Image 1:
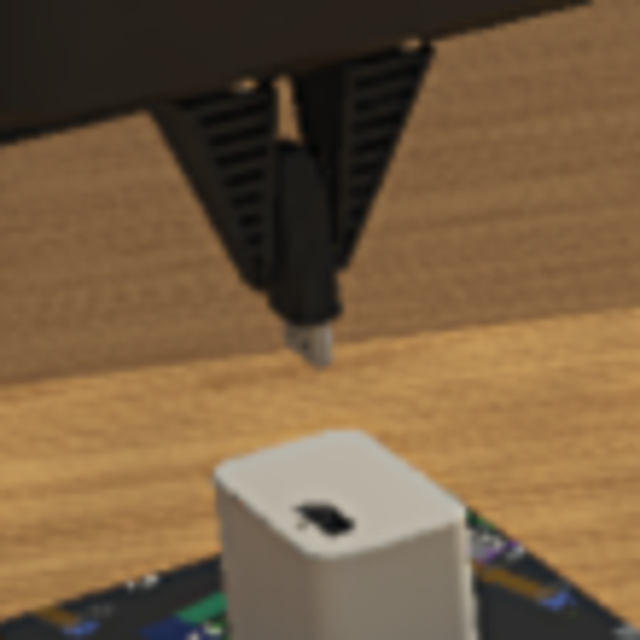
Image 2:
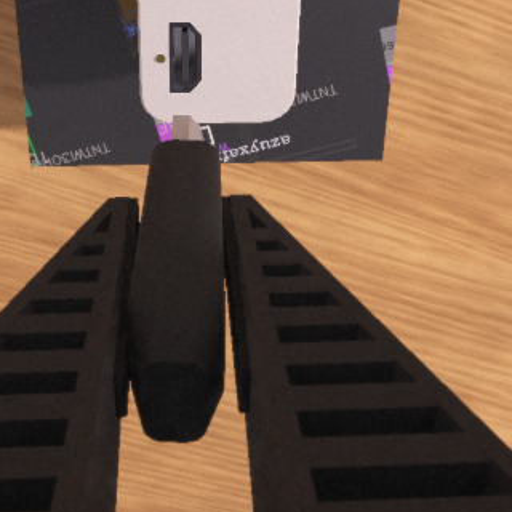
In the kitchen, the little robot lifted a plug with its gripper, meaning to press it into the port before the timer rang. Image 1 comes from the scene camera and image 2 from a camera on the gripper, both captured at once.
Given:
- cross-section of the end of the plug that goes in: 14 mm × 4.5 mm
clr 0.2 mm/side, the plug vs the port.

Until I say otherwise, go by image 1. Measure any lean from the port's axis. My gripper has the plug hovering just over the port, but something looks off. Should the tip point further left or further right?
Further left.
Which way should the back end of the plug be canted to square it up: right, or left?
It should be canted right.
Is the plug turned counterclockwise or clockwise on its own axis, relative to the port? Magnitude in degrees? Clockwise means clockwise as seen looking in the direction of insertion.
0°
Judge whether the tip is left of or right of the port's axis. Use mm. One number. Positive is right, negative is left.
0
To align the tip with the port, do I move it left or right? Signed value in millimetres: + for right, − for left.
0
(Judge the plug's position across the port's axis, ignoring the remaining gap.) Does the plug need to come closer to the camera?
No.
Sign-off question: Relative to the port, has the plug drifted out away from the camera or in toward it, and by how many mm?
In toward the camera, 1 mm
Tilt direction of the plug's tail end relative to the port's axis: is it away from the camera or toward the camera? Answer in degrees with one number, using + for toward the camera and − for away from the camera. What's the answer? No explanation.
1
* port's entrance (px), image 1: (327, 518)
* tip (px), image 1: (312, 356)
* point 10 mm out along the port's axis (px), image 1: (322, 470)
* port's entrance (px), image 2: (185, 58)
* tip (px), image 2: (187, 152)
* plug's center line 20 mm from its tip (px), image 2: (182, 238)
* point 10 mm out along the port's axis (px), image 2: (186, 79)
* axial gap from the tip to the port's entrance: 34 mm
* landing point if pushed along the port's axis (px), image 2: (184, 63)
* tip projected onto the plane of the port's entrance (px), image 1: (328, 521)
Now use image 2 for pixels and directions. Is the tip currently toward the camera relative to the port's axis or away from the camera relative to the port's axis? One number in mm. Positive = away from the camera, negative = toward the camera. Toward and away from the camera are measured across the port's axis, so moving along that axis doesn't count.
1
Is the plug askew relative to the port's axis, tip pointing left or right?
right
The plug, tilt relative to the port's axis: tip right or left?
right
